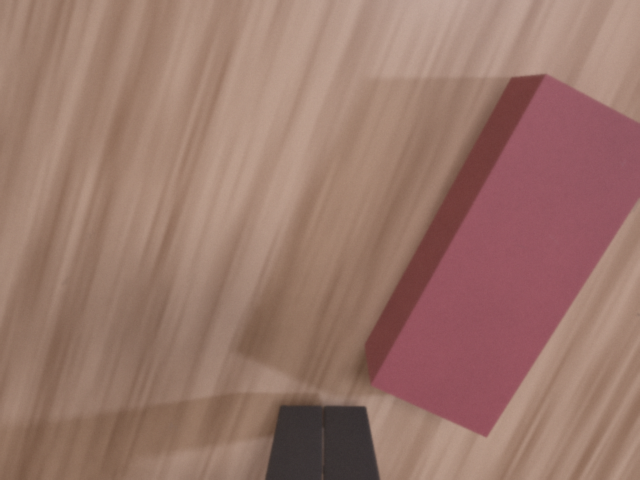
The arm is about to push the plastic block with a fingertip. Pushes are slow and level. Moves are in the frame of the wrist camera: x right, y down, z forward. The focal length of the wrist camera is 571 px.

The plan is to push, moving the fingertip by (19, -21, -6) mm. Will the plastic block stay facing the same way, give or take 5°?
Yes.
